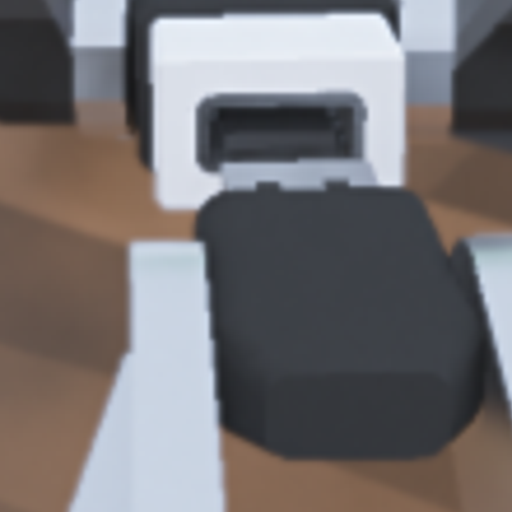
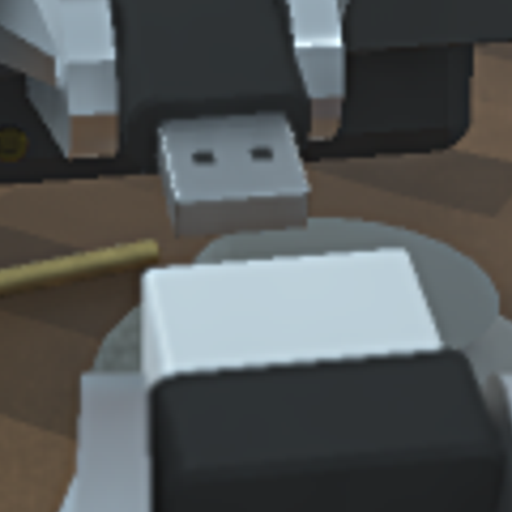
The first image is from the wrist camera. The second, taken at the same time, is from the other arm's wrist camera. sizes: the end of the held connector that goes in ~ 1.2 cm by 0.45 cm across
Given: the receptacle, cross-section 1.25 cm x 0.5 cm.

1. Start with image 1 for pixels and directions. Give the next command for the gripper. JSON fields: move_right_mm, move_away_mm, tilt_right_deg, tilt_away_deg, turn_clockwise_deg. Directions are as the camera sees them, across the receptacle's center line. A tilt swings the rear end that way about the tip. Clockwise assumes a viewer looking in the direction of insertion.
{"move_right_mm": 0.0, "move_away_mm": 0.0, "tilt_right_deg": 0, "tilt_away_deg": 0, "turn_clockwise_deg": 0}
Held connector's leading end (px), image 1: (295, 187)
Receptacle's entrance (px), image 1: (280, 133)
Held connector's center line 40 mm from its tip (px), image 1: (356, 410)
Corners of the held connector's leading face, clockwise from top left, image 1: (220, 162), (370, 159), (369, 212), (220, 215)
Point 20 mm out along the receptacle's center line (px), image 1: (302, 214)
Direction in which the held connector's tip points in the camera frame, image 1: [0.01, -0.30, 0.95]
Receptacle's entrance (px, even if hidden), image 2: (271, 320)
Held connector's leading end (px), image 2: (242, 215)
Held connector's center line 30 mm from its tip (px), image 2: (191, 28)
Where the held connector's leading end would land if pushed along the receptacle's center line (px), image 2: (271, 320)
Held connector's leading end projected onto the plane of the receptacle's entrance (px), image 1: (280, 133)
